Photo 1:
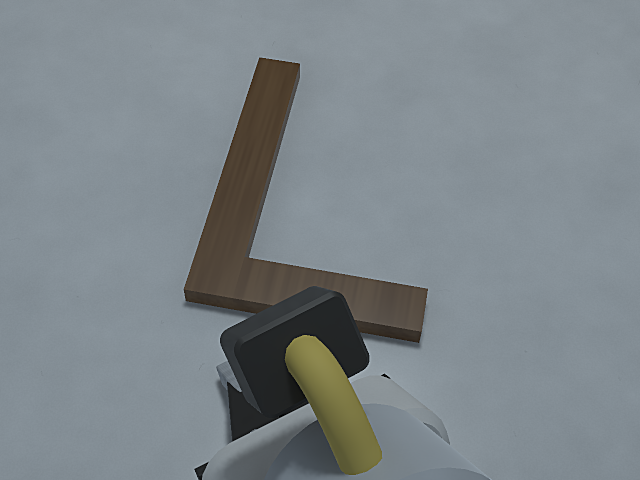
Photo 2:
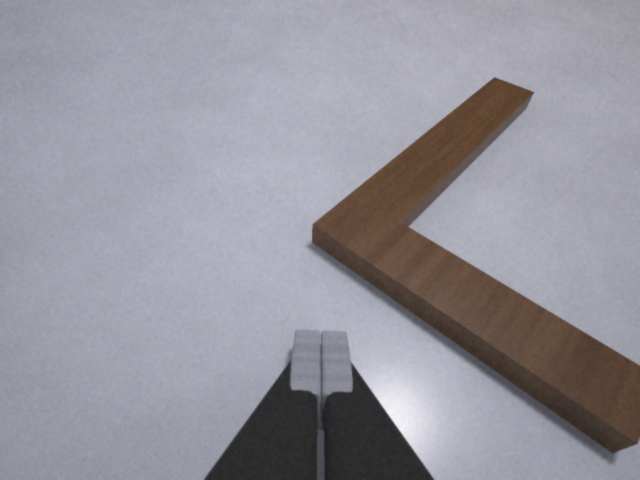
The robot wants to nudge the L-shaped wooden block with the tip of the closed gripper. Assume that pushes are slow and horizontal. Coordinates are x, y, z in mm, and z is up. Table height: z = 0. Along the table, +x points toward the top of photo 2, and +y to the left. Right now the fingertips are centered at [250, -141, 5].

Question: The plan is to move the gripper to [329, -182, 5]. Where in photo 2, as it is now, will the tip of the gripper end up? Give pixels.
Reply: [408, 187]

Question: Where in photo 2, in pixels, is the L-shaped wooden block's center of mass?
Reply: [455, 201]

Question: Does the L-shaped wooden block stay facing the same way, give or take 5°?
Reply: No

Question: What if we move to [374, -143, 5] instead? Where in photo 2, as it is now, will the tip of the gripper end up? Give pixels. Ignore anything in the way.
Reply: [323, 128]
